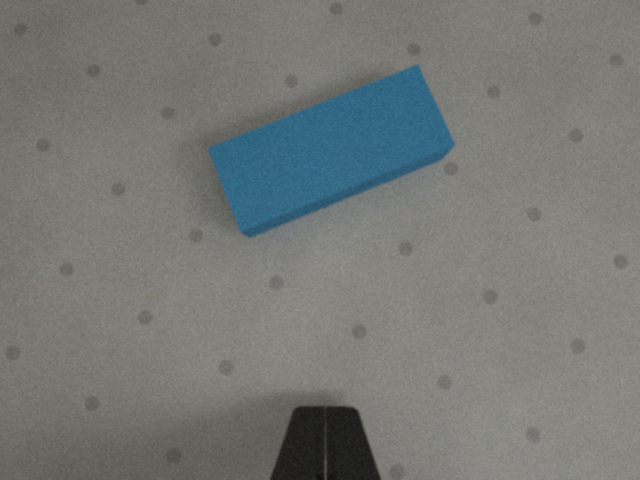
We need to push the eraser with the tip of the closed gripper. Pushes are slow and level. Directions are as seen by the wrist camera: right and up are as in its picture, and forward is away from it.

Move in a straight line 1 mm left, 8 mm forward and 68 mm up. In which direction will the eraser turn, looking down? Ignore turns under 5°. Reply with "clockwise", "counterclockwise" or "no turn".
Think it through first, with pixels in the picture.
The push goes from (325, 411) to (319, 144).
In the picture, it goes mostly up.
The center of mass is at (330, 154).
The push's line passes left of the center of mass.
Pushing up, left of the center of mass, turns it clockwise.
Answer: clockwise

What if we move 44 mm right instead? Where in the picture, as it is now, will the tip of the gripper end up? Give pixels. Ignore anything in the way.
(505, 411)
